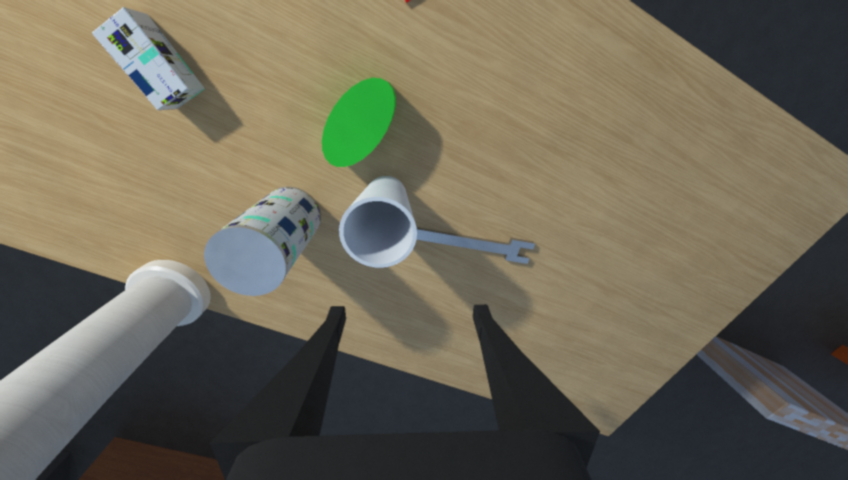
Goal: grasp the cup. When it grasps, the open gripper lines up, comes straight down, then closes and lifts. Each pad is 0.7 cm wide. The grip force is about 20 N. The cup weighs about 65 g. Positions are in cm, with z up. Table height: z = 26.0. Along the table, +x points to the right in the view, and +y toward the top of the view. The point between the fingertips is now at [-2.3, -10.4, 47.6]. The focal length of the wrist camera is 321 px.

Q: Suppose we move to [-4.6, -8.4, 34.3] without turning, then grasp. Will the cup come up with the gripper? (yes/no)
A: yes

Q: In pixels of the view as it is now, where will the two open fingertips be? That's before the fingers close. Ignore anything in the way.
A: [343, 205] and [423, 205]
